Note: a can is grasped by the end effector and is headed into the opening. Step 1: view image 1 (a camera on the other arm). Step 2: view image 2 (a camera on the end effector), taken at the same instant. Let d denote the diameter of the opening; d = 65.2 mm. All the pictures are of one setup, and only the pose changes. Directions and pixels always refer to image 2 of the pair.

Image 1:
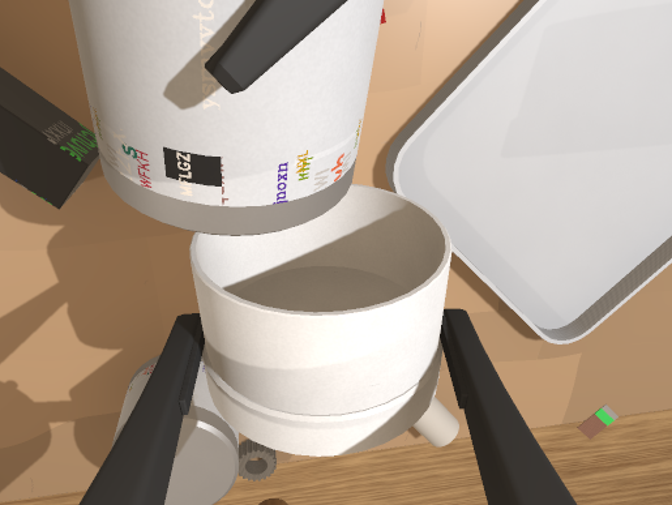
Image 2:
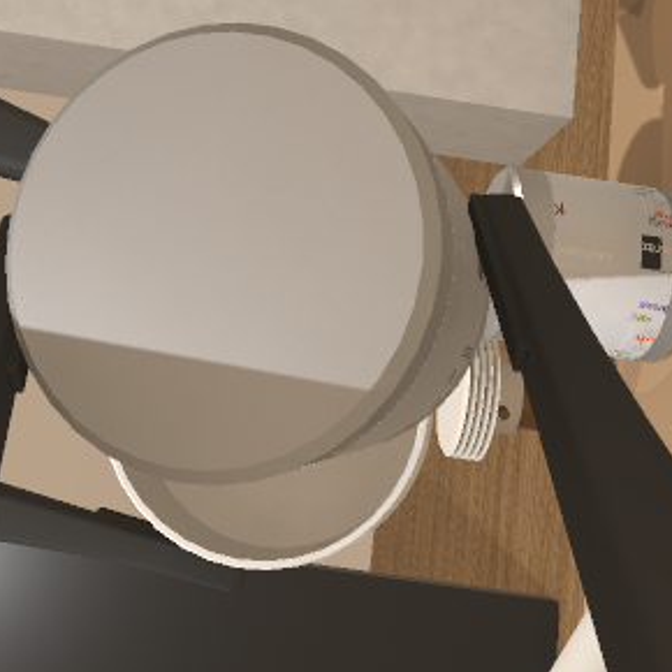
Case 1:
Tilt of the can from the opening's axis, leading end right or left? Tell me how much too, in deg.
right, 11°
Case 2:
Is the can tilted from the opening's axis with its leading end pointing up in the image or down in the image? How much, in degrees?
up, 4°
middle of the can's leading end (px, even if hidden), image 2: (326, 283)
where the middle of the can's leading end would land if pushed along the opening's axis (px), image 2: (331, 297)
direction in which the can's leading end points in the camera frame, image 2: [0.29, 0.18, 0.94]

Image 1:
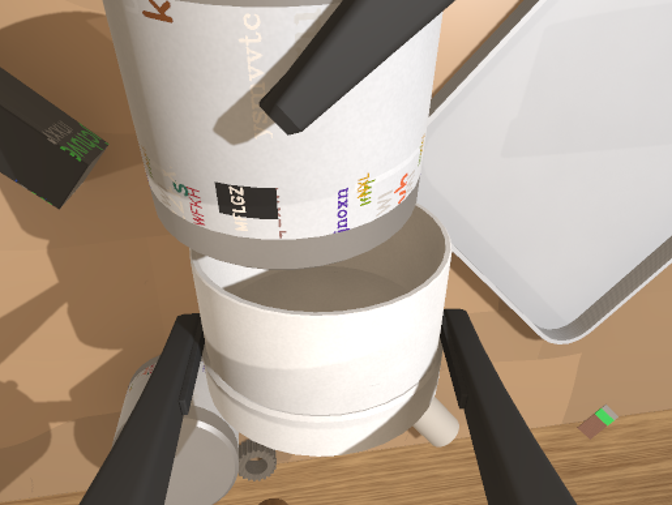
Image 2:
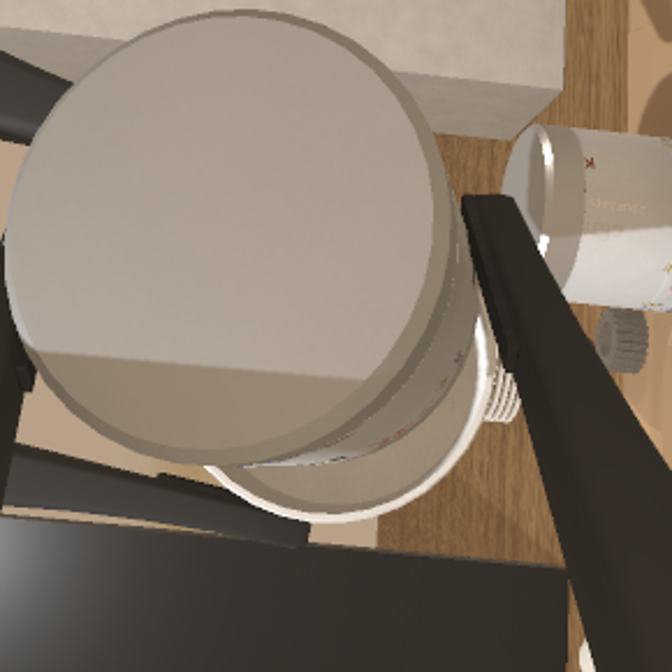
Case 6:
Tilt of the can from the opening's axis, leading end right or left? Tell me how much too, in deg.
right, 8°
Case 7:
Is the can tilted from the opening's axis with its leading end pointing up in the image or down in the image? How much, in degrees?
down, 1°
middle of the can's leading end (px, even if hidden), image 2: (313, 295)
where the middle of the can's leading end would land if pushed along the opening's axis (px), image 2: (319, 304)
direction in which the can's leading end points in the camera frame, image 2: [0.24, 0.26, 0.94]

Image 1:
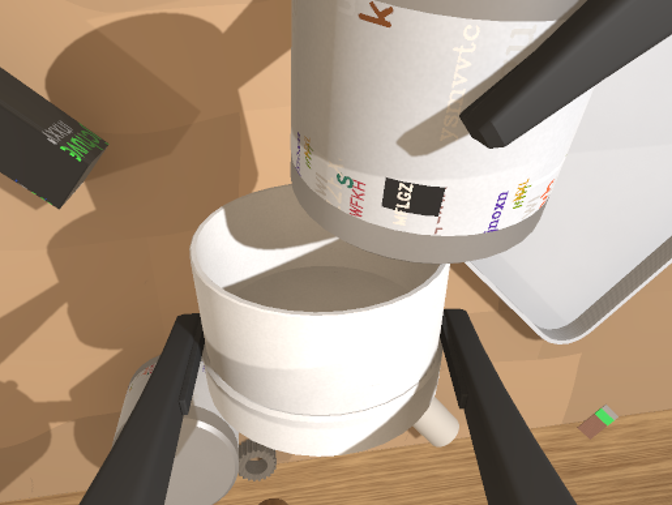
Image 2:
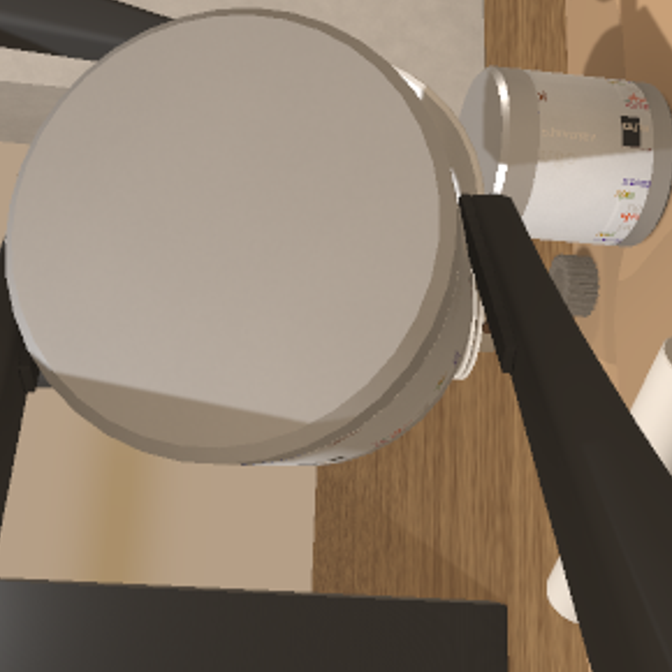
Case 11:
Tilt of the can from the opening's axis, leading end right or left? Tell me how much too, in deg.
right, 10°
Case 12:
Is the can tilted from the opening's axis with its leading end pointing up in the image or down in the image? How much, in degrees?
up, 2°
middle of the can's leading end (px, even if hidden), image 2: (308, 296)
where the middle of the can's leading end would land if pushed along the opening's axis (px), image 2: (309, 308)
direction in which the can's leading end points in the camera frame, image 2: [0.21, 0.27, 0.94]

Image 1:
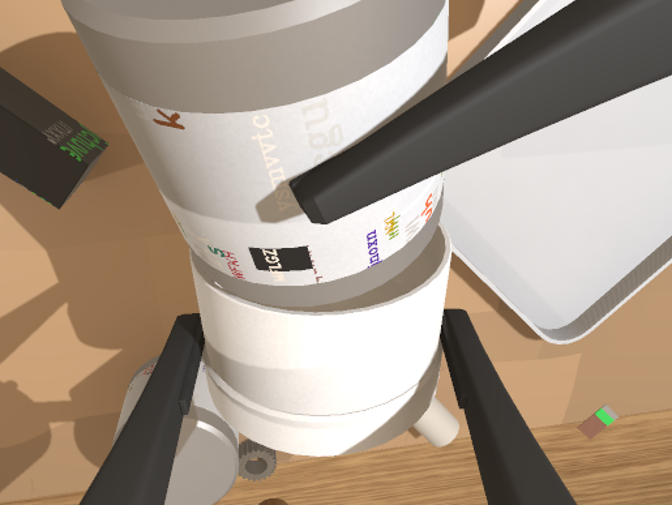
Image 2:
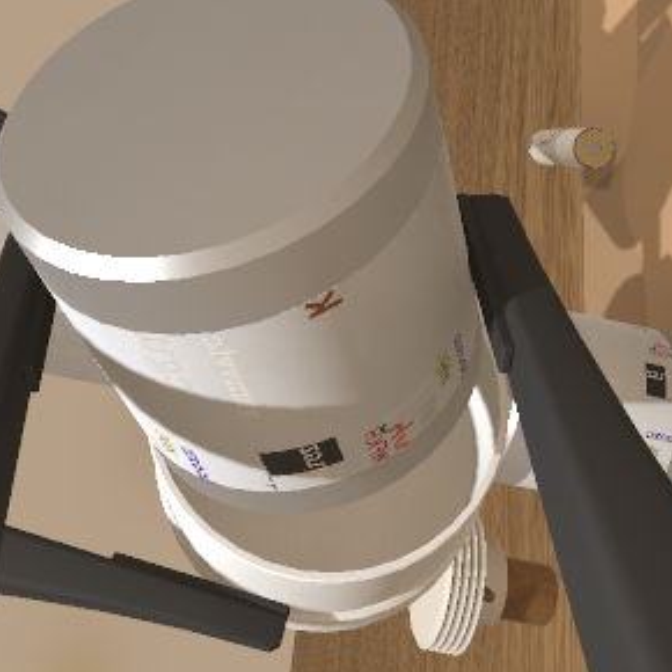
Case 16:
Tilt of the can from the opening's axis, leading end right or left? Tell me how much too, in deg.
right, 16°
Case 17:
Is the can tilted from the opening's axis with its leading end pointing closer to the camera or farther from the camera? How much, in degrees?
closer, 12°
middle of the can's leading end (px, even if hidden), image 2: (308, 354)
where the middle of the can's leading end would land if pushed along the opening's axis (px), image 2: (307, 376)
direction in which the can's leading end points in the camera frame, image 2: [0.25, 0.68, 0.69]

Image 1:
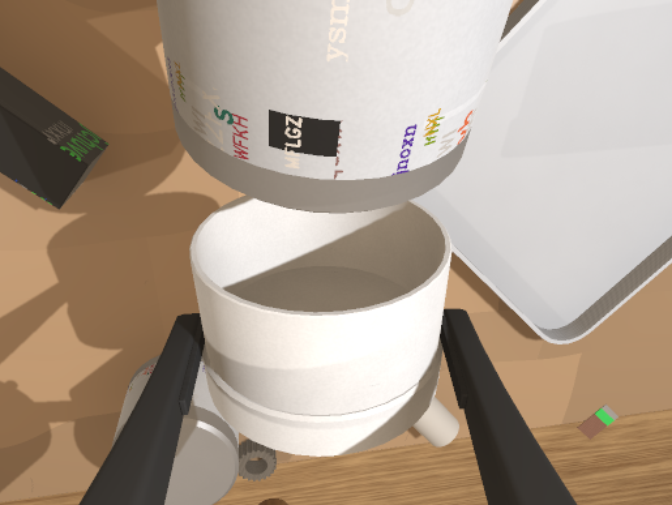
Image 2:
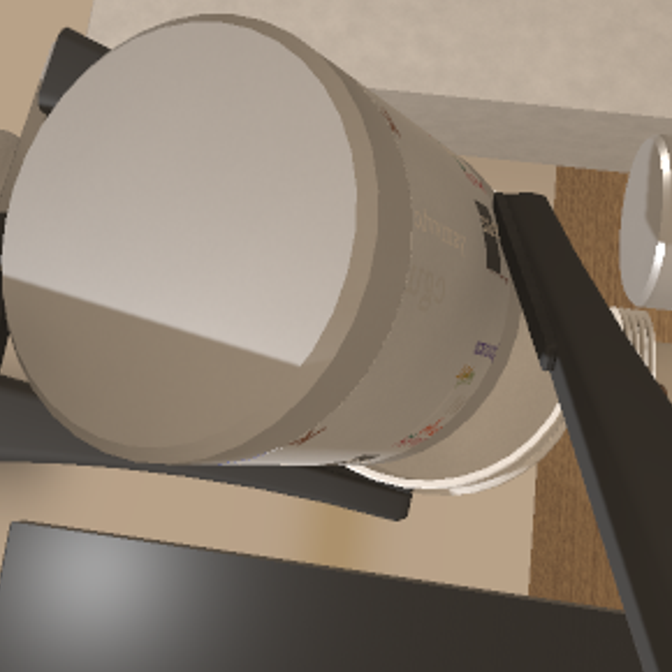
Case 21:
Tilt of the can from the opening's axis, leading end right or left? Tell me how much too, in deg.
right, 15°
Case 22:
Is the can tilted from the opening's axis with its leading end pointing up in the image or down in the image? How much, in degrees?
up, 1°
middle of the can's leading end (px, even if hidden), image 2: (362, 292)
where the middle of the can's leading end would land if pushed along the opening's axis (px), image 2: (389, 319)
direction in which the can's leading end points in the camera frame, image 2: [0.49, 0.24, 0.84]

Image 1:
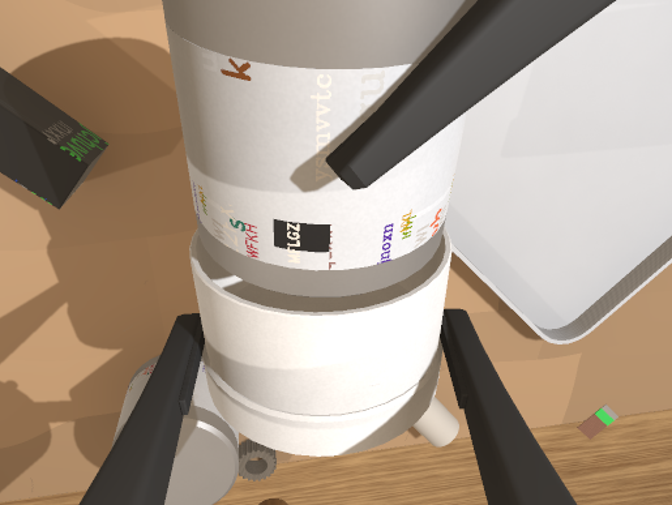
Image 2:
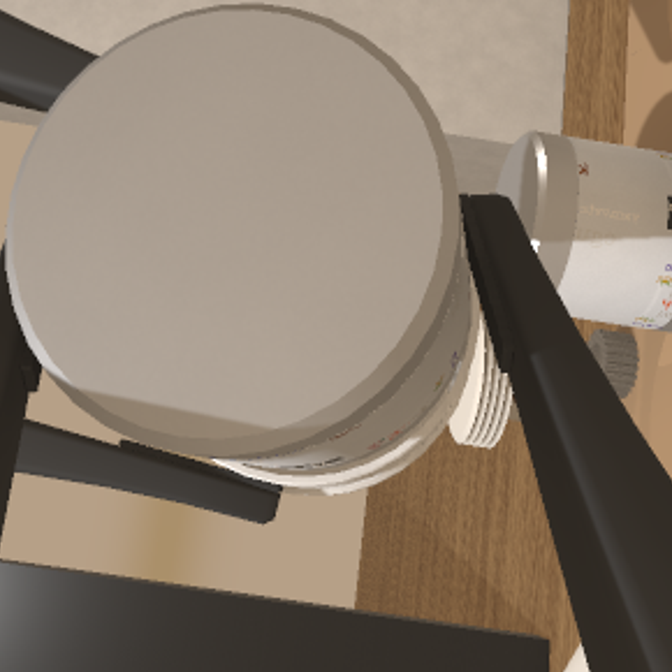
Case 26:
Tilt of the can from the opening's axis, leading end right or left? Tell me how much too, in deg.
right, 6°
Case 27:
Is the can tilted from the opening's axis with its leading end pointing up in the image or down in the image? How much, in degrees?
0°
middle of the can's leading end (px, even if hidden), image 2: (305, 300)
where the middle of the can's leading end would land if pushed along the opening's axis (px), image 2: (306, 304)
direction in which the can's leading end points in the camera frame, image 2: [0.20, 0.29, 0.94]
